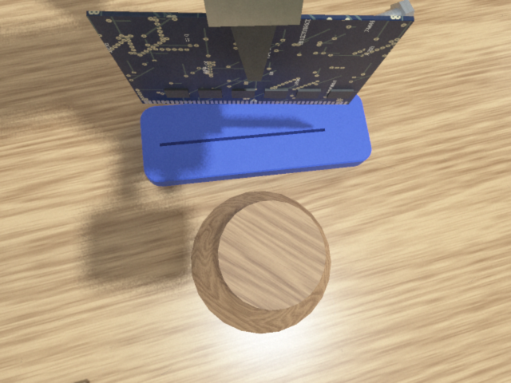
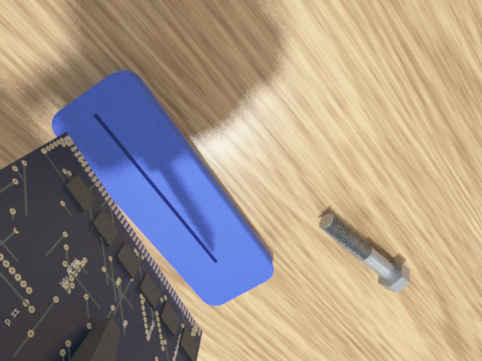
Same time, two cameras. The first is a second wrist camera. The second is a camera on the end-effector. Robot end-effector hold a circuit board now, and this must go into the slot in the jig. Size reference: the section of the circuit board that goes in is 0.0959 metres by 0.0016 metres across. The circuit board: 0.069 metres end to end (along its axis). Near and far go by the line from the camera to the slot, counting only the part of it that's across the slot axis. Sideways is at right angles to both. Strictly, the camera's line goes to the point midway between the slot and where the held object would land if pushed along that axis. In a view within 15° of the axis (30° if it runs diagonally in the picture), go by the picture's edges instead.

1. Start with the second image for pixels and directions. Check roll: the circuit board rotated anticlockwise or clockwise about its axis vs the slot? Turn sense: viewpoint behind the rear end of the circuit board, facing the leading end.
Clockwise

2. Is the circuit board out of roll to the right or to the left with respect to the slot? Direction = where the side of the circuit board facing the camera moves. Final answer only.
Right

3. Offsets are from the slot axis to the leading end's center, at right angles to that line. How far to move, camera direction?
1 mm away from the camera.

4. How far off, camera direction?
1 mm too close to the camera.
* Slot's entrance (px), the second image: (161, 195)
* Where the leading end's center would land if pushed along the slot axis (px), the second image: (159, 192)
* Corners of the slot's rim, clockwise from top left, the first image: (163, 142), (321, 128), (321, 131), (163, 146)
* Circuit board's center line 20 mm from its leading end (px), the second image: (122, 277)
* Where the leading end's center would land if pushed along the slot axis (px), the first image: (241, 137)
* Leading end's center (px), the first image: (246, 102)
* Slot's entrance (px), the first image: (244, 137)
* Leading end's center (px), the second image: (140, 243)
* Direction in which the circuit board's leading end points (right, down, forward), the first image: [-0.05, 0.14, 0.99]
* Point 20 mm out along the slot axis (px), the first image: (247, 123)

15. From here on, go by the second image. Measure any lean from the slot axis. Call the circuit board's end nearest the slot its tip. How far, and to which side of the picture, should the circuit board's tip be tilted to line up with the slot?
5° to the left

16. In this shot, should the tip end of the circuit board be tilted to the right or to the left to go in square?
It should be tilted to the left.
